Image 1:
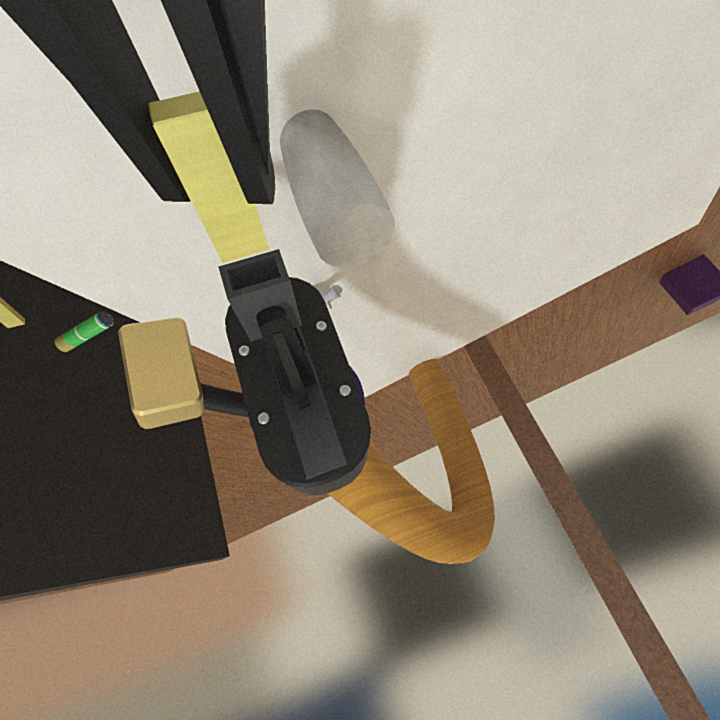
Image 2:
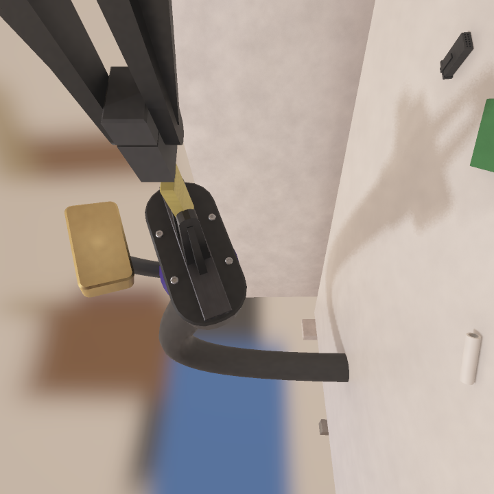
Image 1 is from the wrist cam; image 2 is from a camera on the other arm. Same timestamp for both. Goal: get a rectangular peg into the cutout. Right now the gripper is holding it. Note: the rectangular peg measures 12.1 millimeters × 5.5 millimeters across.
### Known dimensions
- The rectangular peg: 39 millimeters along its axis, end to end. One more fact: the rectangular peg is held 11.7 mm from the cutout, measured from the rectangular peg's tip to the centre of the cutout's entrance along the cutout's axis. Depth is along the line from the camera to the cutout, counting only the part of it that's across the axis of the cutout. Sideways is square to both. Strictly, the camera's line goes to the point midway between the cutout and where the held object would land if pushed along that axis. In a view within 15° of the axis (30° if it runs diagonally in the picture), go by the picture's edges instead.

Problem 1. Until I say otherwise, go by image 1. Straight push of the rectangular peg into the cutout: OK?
Yes. It's lined up and straight, so slide it straight in.
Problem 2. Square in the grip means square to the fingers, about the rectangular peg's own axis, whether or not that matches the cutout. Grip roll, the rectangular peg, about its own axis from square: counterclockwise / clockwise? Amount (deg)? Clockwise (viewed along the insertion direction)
Counterclockwise, 21°
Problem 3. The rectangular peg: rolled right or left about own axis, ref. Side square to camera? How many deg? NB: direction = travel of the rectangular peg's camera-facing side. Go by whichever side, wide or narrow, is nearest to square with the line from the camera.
Left, 3°
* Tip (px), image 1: [243, 248]
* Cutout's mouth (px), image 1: [253, 273]
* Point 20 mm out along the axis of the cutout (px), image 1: [235, 226]
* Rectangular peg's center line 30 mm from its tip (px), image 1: [204, 151]
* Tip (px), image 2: [167, 176]
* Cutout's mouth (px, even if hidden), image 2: [160, 159]
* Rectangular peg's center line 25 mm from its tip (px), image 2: [181, 204]
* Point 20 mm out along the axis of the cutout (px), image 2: [174, 187]
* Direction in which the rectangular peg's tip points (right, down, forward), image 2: [0.00, -0.29, -0.96]
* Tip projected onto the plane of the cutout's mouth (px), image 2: [159, 159]
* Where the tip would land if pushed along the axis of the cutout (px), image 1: [254, 274]
